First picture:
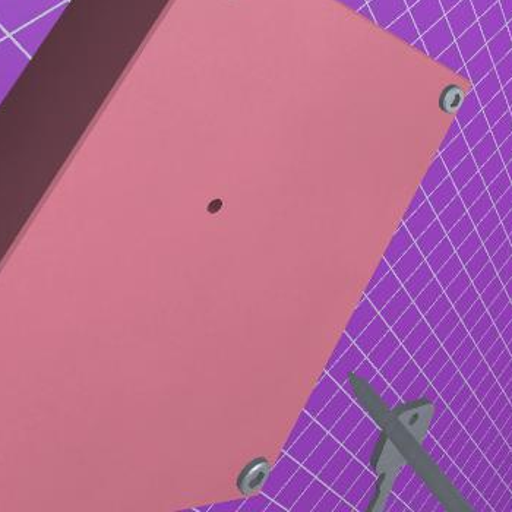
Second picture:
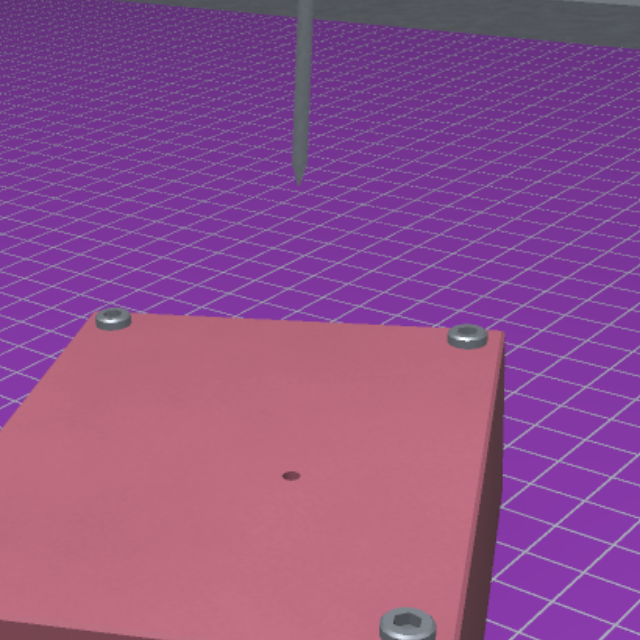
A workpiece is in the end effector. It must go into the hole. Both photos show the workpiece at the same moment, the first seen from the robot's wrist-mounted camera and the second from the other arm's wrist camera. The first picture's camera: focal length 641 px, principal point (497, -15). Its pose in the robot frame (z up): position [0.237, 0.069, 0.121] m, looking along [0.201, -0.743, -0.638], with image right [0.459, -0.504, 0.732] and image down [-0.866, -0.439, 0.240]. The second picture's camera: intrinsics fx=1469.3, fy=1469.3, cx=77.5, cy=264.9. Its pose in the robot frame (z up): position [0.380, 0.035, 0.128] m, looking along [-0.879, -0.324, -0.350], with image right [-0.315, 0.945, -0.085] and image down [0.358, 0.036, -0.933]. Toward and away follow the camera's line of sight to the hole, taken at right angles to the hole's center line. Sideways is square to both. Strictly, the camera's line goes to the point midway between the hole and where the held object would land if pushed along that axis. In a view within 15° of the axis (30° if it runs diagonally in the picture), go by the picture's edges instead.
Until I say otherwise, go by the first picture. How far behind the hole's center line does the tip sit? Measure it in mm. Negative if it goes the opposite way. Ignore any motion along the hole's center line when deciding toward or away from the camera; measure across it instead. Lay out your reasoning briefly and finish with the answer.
The first picture: tip at (347, 372), hole at (214, 206)
The second picture: tip at (298, 185), hole at (291, 475)
Let g be the gap along the axis, d the offset away from the first picture's camera, and s the offset to the right in the first picture
s ≈ -2.2 mm
In the first picture it looks 25.2 mm out along the axis: 0.64 g + 0.77 d + 0.01 s = 25.2
In the second picture it looks 2.3 mm across the axis (right is positive): -0.8 d - 0.6 s = 2.3
Solving: g = 40.9 mm, d = -1.2 mm
Answer: -1.2

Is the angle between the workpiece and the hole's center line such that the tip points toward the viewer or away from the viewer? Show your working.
If it were straight, the workpiece would be seen about 56° from end-on
It's seen about 53° from end-on
Its tail end leans 56 - 53 = 3° toward the viewer, so its tip points away from the viewer
Answer: away

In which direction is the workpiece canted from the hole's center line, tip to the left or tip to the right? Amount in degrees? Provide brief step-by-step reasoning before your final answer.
Tip at (347, 372)
10 mm back along its center line: (396, 431)
If it were straight, that would be at (401, 429)
The difference has a component of 5.1 px to the left
At about 10.83 px/mm, that's 5.1 / 10.83 = 0.5 mm
Its tail end leans asin(0.5 / 10) = 3° that way, so its tip points to the right
Answer: 3° right
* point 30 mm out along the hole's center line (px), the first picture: (316, 310)
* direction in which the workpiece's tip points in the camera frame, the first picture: [-0.69, -0.23, 0.69]
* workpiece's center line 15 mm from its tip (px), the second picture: (303, 68)
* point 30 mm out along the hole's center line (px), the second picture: (283, 269)
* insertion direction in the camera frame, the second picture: [0.09, 0.93, 0.35]
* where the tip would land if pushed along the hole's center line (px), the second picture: (308, 471)
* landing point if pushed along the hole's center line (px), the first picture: (198, 212)
